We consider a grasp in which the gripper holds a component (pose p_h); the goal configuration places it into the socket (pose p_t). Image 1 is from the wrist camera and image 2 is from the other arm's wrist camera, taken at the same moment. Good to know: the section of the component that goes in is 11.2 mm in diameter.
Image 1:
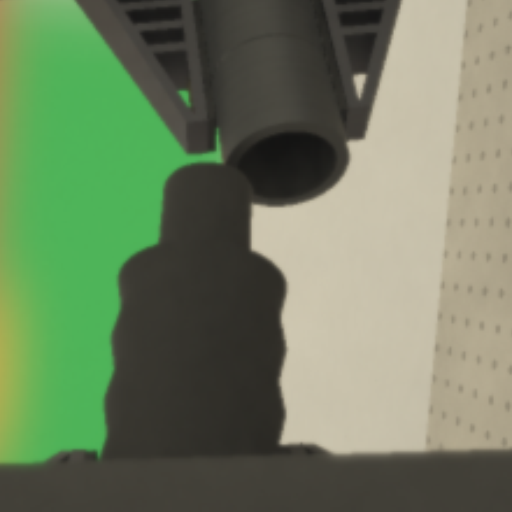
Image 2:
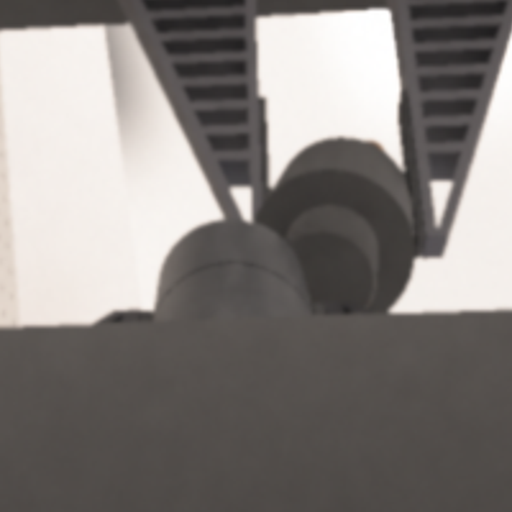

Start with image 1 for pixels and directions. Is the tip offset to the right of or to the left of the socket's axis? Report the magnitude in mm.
Left, 10 mm
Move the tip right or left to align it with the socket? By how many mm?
Right, 10 mm
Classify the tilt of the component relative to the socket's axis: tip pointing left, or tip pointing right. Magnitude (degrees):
Right, 9.1 degrees
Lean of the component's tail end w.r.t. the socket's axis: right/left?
Left
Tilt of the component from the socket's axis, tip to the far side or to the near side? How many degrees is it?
Near side, 2.9 degrees
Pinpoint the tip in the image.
[208, 188]
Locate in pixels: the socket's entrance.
[286, 166]
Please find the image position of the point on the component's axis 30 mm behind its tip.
[194, 404]
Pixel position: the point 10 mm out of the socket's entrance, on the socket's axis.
[298, 227]
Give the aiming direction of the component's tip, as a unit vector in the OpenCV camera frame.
[0.11, -0.83, 0.54]
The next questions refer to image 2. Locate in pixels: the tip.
[324, 279]
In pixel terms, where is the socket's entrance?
[230, 289]
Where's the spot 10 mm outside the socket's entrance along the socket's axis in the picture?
[229, 262]
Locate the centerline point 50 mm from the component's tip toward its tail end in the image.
[343, 199]
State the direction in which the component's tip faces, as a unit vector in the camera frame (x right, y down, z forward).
[-0.23, 0.09, -0.97]
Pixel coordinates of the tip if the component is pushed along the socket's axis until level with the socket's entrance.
[326, 287]
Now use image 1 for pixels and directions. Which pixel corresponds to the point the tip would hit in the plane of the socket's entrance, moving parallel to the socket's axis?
[206, 173]
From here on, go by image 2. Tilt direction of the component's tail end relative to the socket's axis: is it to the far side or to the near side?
Far side
